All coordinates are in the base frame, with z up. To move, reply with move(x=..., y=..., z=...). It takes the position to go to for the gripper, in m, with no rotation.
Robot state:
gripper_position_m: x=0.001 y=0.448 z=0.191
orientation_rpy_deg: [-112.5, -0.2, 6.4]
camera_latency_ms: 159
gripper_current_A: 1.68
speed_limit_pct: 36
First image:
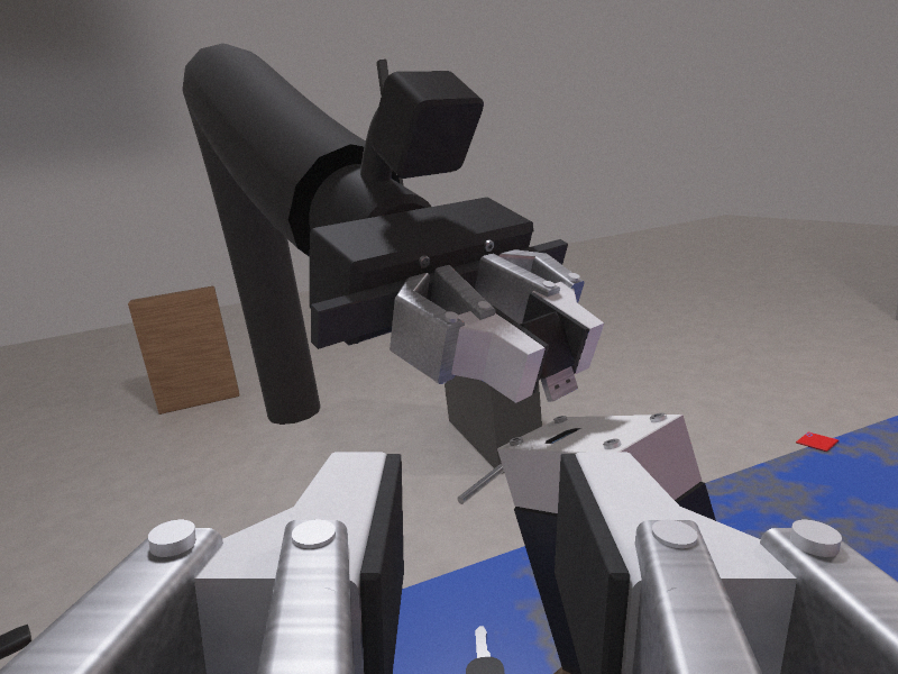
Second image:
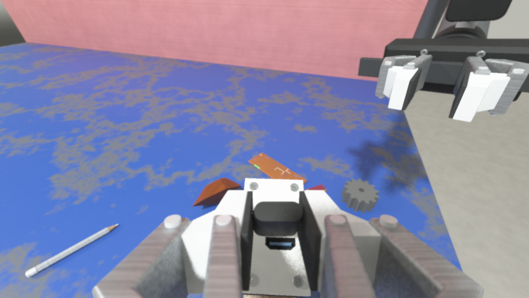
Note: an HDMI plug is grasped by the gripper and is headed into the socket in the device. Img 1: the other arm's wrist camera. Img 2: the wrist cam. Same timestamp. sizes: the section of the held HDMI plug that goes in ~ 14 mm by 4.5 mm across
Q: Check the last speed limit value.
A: 36%
